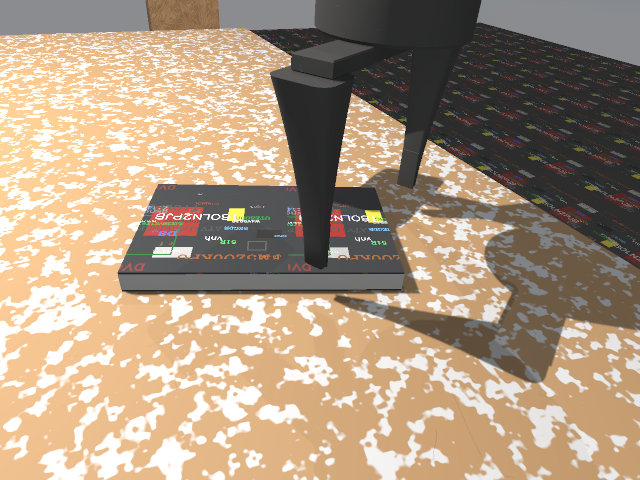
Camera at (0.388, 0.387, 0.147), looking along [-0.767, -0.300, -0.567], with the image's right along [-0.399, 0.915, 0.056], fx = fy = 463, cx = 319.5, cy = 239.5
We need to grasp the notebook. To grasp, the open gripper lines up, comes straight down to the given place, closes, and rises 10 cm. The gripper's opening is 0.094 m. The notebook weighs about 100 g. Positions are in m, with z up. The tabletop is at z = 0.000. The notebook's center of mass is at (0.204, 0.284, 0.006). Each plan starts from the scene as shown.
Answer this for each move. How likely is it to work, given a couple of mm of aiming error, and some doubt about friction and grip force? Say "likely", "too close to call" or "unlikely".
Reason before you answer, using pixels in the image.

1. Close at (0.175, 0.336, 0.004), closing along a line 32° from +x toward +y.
Open fingertips: (356, 192) and (397, 288)
Their height above the table: 0.004 m
Way in: clear.
The fingers overlap it by 0.007 m from their tips.
Width at the pads: 0.085 m
Once gripped, the pads press on it head-on.
Weight: about 100 g
Center of mass: (267, 231), 0.060 m horizontally from the middle of where it's gripped
The pads can hold that.
Answer: likely

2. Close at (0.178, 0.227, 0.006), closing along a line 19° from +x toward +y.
Open fingertips: (183, 227) and (225, 155)
Their height above the table: 0.006 m
Way in: a finger hits the notebook at (191, 221).
Answer: unlikely

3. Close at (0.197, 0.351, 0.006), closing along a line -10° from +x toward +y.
Open fingertips: (342, 310) and (425, 220)
Their height above the table: 0.006 m
Way in: clear.
The fingers overlap it by 0.005 m from their tips.
They only catch its edge, so the first finger pushes it aside.
Answer: unlikely

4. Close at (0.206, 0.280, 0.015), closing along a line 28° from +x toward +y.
Open fingertips: (261, 177) and (255, 272)
Their height above the table: 0.015 m
Way in: clear.
Between the pads: nothing. They close 0.003 m short of it.
Answer: unlikely

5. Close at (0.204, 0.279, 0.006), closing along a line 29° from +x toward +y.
Open fingertips: (260, 188) and (260, 284)
Their height above the table: 0.006 m
Way in: clear.
The fingers overlap it by 0.005 m from their tips.
Width at the pads: 0.084 m
Once gripped, the pads press on it head-on.
Weight: about 100 g
Center of mass: (267, 231), 0.004 m horizontally from the middle of where it's gripped
The pads can hold that.
Answer: likely

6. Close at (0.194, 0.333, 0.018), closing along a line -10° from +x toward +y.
Open fingertips: (309, 273) and (399, 193)
Their height above the table: 0.018 m
Way in: clear.
Between the pads: nothing. They close 0.007 m short of it.
Answer: unlikely
